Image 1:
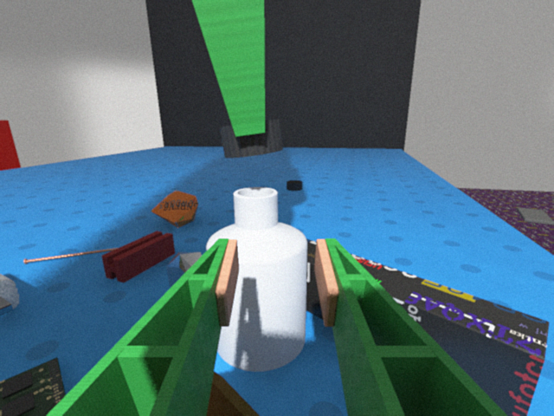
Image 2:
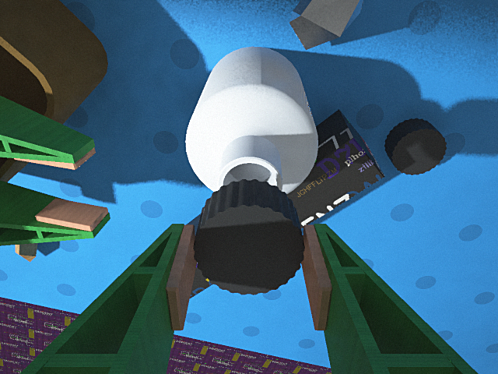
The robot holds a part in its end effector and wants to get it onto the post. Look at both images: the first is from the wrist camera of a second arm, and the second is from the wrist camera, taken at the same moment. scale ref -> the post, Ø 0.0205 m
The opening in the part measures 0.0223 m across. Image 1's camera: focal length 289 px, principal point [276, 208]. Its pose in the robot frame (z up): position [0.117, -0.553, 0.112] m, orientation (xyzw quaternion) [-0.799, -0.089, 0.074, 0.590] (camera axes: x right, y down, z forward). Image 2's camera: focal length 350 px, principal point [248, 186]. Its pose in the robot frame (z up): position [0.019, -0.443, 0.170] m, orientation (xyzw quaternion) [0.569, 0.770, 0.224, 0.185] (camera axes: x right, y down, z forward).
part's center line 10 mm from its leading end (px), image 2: [249, 245]
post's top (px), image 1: [255, 192]
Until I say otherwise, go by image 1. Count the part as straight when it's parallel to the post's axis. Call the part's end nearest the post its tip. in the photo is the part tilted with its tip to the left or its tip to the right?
right
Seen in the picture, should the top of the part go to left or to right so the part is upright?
right
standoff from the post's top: 17.8 mm
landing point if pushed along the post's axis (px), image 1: [255, 191]
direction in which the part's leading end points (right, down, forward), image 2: [0.00, -0.45, 0.89]
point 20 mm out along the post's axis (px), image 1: [254, 148]
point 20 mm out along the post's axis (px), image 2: [247, 228]
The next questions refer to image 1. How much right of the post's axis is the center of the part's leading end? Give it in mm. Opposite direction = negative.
0.0
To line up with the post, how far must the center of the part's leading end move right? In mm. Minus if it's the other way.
0.0
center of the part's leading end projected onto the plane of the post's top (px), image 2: [250, 186]
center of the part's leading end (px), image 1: [254, 153]
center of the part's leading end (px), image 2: [249, 223]
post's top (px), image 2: [249, 186]
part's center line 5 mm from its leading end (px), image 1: [252, 142]
